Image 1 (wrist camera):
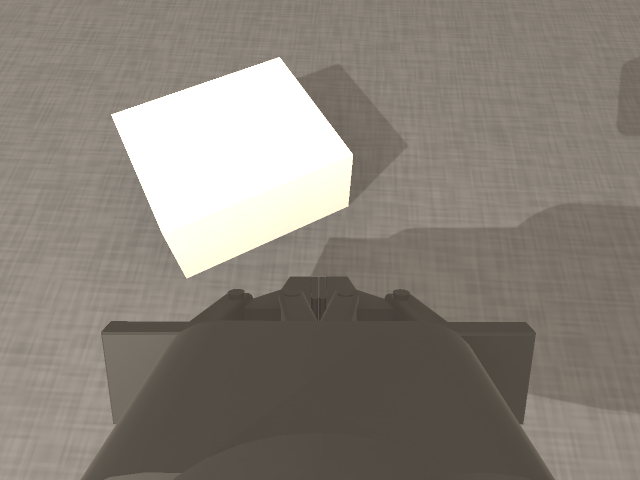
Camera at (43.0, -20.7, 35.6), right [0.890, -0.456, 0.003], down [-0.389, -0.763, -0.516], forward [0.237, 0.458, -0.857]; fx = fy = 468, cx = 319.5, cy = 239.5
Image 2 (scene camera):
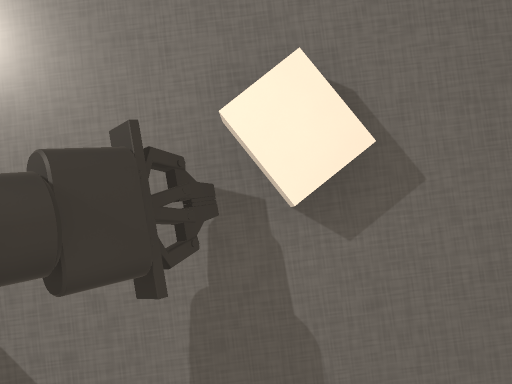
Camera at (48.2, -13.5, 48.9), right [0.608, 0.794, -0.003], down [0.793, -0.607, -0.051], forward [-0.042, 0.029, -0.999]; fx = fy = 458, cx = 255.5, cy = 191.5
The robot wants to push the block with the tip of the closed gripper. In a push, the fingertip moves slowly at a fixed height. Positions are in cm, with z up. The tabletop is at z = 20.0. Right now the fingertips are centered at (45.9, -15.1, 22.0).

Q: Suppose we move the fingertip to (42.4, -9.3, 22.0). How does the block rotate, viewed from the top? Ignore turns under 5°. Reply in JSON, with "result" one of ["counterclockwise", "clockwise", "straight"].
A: {"result": "clockwise"}
